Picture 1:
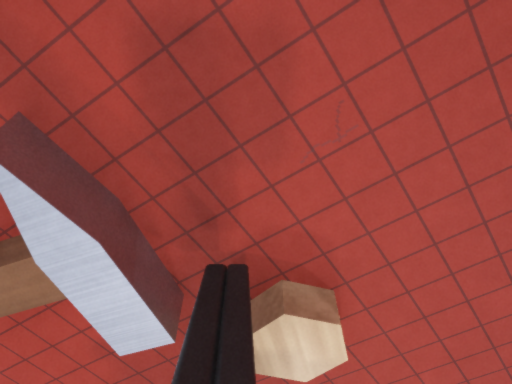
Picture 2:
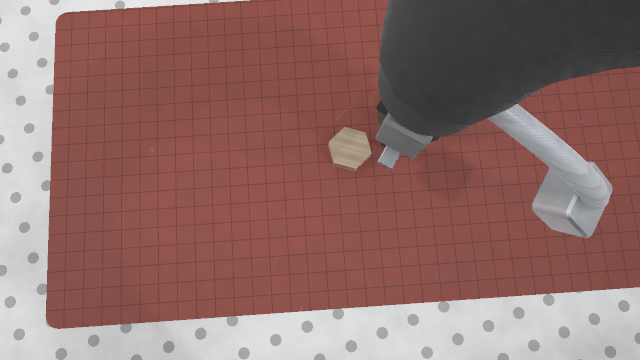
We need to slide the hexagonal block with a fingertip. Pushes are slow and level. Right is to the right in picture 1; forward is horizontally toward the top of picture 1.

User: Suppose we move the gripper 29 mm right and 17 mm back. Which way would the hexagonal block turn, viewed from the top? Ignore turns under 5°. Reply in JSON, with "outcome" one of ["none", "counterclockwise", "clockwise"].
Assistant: {"outcome": "clockwise"}

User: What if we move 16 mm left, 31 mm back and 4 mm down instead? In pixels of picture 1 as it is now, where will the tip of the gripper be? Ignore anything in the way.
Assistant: (188, 331)
